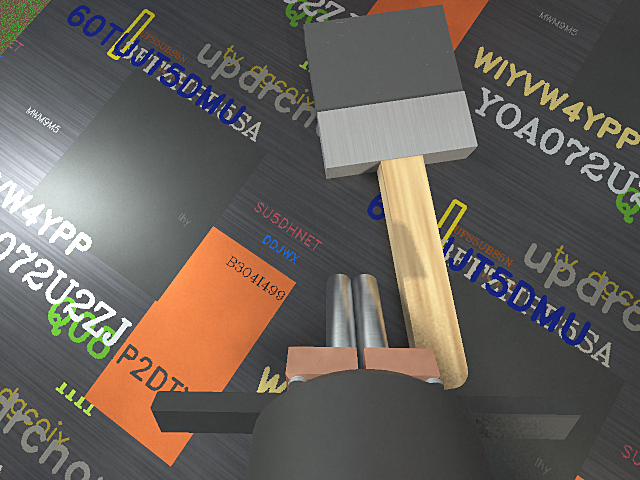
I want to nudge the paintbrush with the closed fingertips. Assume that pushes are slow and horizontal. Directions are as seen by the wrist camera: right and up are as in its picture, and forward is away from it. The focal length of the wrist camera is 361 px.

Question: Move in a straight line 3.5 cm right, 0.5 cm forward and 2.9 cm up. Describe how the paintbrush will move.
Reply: It slides, and turns counterclockwise by about 20° (seen from above).

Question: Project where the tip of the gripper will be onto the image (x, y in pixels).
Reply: (433, 216)
